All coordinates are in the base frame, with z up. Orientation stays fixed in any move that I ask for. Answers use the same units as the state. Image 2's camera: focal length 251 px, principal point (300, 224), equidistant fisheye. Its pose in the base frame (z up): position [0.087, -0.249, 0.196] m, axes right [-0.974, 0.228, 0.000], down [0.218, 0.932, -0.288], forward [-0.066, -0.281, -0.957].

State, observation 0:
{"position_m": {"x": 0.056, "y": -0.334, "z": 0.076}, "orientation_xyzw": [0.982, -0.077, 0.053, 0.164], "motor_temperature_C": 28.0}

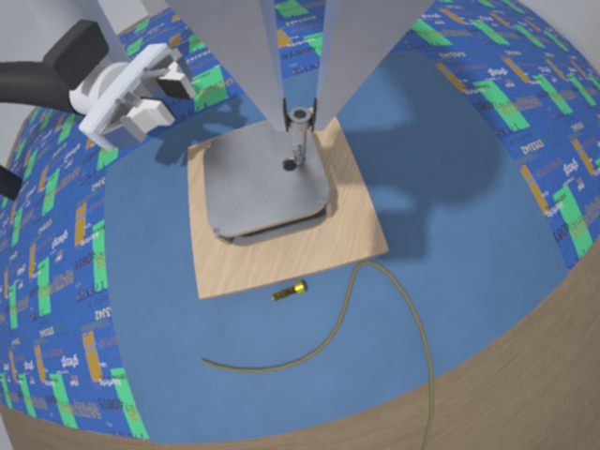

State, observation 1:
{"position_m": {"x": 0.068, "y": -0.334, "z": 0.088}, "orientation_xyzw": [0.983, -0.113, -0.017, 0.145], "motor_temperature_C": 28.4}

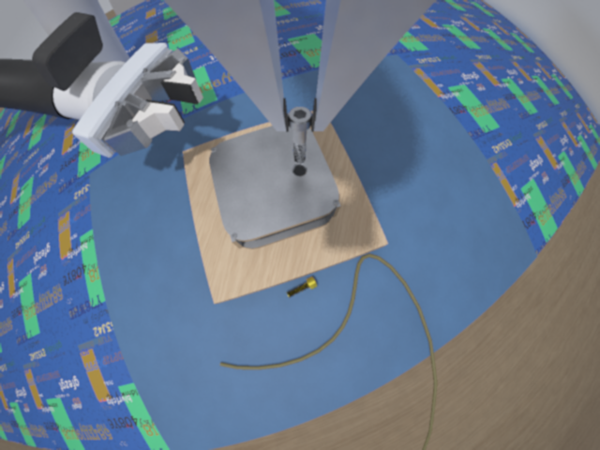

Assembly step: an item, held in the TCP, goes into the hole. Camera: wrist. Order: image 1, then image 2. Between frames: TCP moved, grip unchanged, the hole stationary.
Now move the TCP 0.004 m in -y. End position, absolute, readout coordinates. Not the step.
{"x": 0.068, "y": -0.338, "z": 0.088}
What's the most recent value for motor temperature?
28.4 C
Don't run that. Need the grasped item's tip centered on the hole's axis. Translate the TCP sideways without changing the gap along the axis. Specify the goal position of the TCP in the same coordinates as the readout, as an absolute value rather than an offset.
{"x": 0.068, "y": -0.334, "z": 0.088}
